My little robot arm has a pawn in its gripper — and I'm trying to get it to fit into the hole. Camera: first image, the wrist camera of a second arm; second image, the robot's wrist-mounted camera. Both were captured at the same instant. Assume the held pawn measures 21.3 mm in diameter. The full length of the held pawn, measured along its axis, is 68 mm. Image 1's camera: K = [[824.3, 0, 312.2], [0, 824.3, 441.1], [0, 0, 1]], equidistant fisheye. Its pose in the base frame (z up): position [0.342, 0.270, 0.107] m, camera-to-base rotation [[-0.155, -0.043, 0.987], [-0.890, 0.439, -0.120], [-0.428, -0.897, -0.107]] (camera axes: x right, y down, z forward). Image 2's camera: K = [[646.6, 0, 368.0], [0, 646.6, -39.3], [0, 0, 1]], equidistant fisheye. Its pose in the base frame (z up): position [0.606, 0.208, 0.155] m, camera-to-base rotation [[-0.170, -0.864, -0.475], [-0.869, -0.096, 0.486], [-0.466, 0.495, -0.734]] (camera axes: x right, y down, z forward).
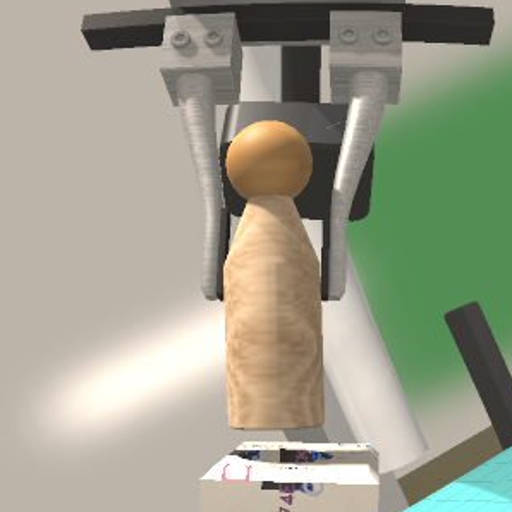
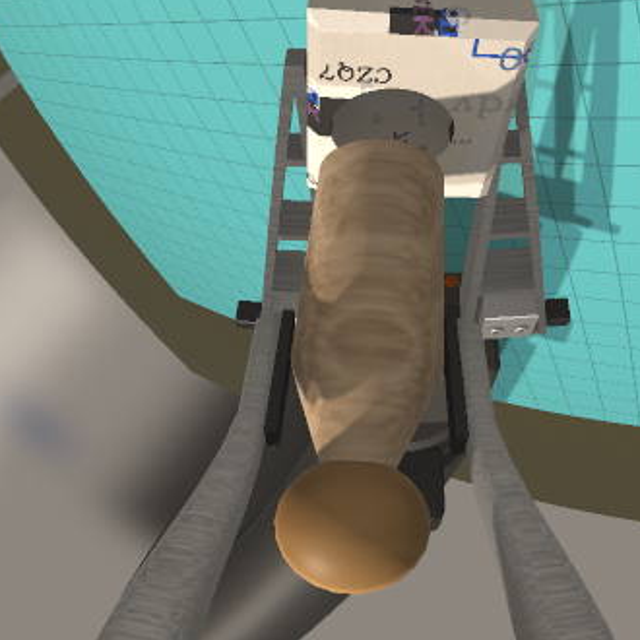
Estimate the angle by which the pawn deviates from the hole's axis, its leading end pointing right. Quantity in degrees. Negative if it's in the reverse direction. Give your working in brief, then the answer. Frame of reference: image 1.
Leading end at [276, 425]
50 mm back along its center line: [270, 199]
If it were straight, that would be at [279, 199]
The difference has a component of 9.5 px left
At about 4.56 px/mm, that's 9.5 / 4.56 = 2.1 mm
Its back end leans asin(2.1 / 50) = 2° that way, so its leading end points right
Answer: 2

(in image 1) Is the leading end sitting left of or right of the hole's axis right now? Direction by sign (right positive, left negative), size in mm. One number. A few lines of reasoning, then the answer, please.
Leading end at [276, 425], hole at [285, 455]
Gap along the axis ≈ 7.2 mm
Pushed straight in, it lands at [276, 457]
Its miss has a component of 8.8 px left
Scale that way ≈ 4.47 px/mm
Offset = 8.8 / 4.47 = 2.0 mm
Answer: -2.0

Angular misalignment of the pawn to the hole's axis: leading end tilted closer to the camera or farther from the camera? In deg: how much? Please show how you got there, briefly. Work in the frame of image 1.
If it were straight, the pawn would be seen about 84° from end-on
It's seen about 84° from end-on
Its back end leans 84 - 84 = 0°
Answer: 0 deg

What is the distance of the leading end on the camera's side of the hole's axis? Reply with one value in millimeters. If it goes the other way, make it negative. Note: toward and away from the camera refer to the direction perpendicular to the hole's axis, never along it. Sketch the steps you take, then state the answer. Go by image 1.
Image 1: leading end at [276, 425], hole at [285, 455]
Image 2: leading end at [381, 176], hole at [392, 131]
Let g be the gap along the axis, d the offset away from image 1's camera, and s the offset to the right in image 1
s ≈ -2.0 mm
In image 1 it looks 6.6 mm out along the axis: 0.99 g + 0.15 d = 6.6
In image 2 it looks 7.8 mm out along the axis: 0.76 g - 0.65 d - 0.02 s = 7.8
Solving: g = 7.2 mm, d = -3.5 mm
Answer: 3.5
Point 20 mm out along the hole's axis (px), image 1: [286, 366]
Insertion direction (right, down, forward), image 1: [-0.01, 0.99, 0.13]
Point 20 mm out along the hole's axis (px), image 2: [391, 227]
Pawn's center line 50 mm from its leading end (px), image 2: [357, 467]
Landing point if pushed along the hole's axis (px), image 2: [381, 145]
